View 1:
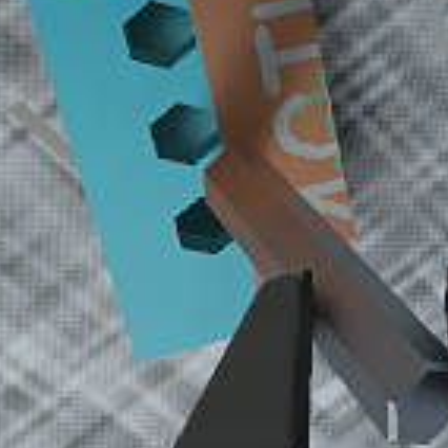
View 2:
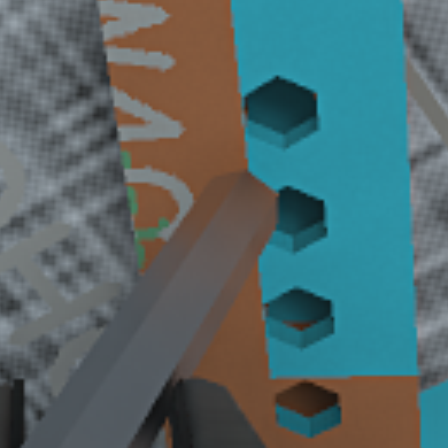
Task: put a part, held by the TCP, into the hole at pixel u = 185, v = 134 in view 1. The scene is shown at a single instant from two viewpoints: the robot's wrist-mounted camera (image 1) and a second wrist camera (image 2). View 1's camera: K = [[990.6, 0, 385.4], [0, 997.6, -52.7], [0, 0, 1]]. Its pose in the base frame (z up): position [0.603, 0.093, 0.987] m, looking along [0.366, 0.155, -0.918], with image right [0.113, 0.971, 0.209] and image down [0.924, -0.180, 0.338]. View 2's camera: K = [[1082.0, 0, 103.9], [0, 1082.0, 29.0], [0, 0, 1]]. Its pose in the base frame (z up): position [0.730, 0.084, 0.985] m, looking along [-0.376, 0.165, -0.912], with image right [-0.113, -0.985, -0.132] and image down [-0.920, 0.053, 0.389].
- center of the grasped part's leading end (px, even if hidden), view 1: (232, 175)
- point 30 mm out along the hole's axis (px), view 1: (193, 303)
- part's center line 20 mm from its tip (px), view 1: (306, 263)
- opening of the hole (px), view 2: (290, 220)
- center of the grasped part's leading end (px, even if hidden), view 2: (245, 200)
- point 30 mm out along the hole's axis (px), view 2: (299, 414)
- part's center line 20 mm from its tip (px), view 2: (172, 314)
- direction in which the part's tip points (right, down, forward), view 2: [0.44, -0.39, 0.81]
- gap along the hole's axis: 3.3 mm
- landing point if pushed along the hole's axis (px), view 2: (245, 184)
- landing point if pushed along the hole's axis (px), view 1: (230, 160)
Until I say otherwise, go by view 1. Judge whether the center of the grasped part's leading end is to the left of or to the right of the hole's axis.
right
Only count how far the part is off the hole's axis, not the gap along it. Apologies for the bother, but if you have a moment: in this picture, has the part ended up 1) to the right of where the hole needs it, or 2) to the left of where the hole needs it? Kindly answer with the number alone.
1
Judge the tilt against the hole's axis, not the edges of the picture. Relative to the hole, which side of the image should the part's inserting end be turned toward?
Right
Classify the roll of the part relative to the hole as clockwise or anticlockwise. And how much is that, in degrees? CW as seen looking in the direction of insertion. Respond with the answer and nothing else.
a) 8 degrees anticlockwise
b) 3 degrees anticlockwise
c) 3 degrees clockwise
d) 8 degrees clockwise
d
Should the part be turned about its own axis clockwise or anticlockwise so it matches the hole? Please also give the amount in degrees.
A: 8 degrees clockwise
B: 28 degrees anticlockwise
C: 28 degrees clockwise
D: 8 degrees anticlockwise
D
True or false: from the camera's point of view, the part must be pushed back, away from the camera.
False
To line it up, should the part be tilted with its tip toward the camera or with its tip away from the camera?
Tilt it 3° with its tip toward the camera.
